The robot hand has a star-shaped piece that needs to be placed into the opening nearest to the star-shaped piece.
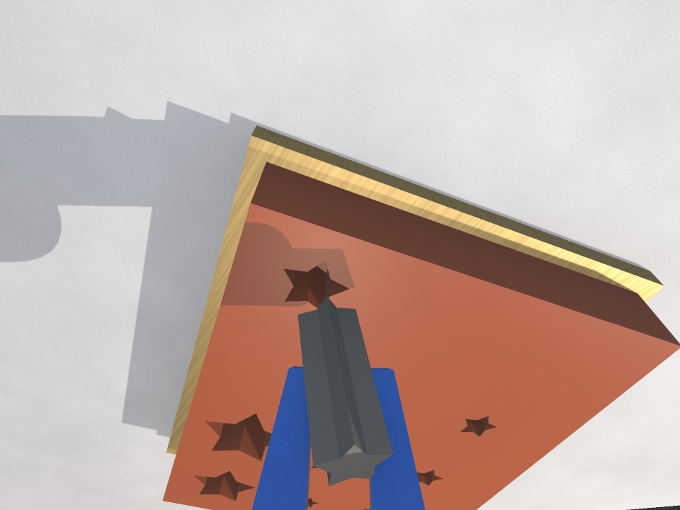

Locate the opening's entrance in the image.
(313, 287)
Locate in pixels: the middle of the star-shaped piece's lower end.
(327, 318)
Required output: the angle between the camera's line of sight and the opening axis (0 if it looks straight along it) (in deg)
40°
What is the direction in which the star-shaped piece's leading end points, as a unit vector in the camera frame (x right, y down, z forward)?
[-0.15, -0.60, 0.79]
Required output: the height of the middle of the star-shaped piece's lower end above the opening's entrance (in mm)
9.7 mm
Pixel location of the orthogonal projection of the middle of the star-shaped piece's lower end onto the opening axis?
(311, 308)
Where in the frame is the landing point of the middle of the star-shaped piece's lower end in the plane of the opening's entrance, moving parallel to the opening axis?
(328, 296)
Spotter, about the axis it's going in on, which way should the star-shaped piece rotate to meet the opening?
Clockwise
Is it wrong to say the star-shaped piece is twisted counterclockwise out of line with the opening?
No
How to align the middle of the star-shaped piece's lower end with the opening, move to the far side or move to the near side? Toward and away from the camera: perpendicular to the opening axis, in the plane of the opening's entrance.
Near side
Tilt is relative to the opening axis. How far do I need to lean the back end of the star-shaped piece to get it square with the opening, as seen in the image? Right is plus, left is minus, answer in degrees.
-10°
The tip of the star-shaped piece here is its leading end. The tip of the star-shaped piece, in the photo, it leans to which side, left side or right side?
left
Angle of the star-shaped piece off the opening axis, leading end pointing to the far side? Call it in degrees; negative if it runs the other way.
-1
